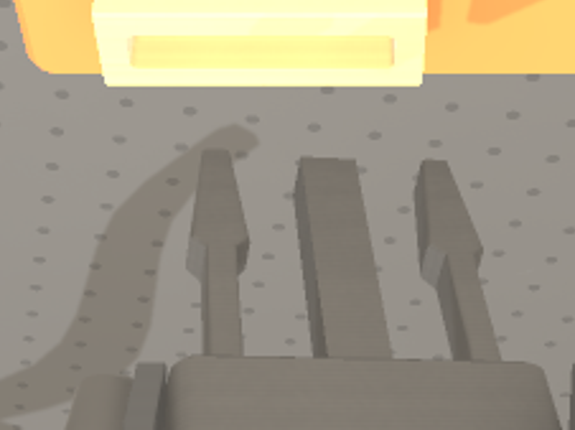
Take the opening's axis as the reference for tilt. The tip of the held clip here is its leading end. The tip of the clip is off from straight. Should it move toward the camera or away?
toward
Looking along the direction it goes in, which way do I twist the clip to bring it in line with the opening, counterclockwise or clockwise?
Twist it 11° counterclockwise.
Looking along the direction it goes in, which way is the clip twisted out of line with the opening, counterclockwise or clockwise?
It's twisted 11° clockwise out of line.
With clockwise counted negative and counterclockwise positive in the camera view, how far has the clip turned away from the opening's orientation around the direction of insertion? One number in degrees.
-11°
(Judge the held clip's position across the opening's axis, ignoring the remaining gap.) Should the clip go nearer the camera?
Yes
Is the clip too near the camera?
No
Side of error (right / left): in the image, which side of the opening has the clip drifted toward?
Right
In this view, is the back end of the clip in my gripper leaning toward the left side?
No
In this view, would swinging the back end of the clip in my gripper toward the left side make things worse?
No
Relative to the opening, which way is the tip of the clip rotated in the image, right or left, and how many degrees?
Left, 6 degrees
